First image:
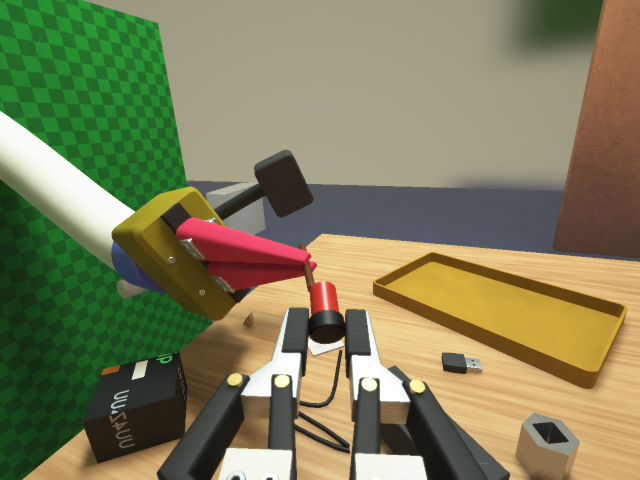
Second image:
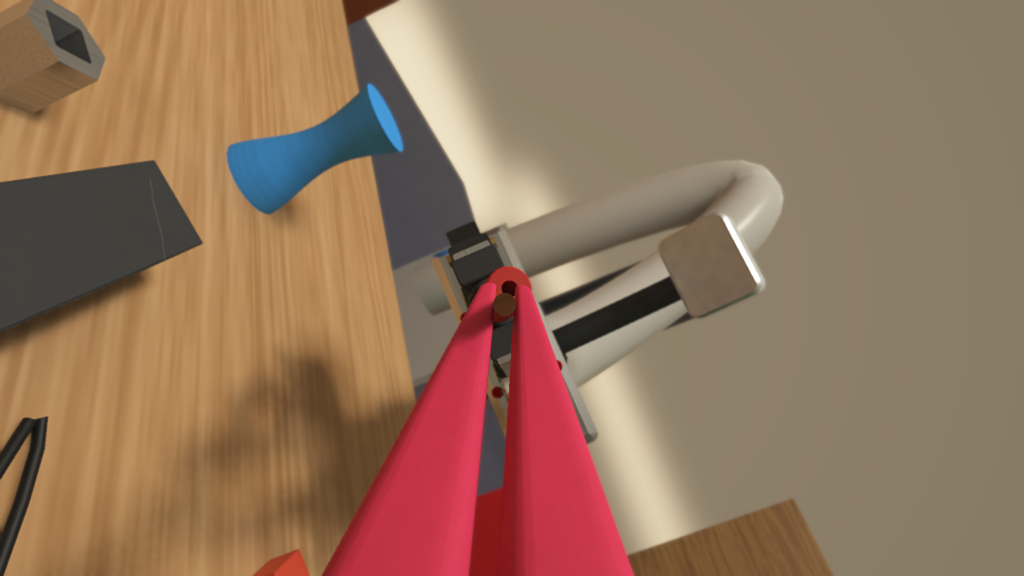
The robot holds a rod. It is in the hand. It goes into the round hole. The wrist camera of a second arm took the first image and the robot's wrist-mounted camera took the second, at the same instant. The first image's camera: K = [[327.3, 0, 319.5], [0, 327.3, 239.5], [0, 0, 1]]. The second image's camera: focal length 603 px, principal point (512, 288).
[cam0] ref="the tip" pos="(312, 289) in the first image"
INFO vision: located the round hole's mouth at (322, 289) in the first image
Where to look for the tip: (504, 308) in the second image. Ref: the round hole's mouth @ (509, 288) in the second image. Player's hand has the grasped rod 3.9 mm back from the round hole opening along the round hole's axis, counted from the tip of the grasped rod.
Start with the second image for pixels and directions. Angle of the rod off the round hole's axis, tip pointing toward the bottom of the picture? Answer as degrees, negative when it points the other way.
-10
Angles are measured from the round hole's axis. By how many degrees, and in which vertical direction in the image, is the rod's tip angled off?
10° up
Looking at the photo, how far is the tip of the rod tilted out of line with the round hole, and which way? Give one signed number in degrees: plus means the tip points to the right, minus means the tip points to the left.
12°
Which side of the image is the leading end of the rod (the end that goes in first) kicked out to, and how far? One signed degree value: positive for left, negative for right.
-12°
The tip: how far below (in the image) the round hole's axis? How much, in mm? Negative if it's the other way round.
6.1
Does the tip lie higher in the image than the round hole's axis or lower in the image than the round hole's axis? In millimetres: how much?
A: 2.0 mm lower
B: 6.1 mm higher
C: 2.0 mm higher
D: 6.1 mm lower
D
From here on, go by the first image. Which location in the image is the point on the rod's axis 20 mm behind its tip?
(306, 267)
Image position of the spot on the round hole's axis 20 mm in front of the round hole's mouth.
(319, 258)
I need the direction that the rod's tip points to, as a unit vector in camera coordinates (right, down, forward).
[0.16, 0.46, -0.87]
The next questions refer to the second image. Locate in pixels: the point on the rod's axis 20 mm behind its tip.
(504, 306)
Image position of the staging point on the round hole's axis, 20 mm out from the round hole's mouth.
(529, 270)
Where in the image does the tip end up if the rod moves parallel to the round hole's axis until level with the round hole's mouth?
(501, 311)
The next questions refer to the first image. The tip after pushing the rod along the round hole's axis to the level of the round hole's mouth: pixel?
(312, 295)
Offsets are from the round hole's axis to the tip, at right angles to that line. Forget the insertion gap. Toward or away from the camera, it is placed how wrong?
Too far away from the camera
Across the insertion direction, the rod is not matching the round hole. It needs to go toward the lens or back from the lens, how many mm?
Toward the lens, 4.2 mm.
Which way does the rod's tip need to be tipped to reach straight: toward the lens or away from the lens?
Away from the lens, by 15°.
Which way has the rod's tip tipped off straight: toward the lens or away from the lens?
Toward the lens, by 15°.
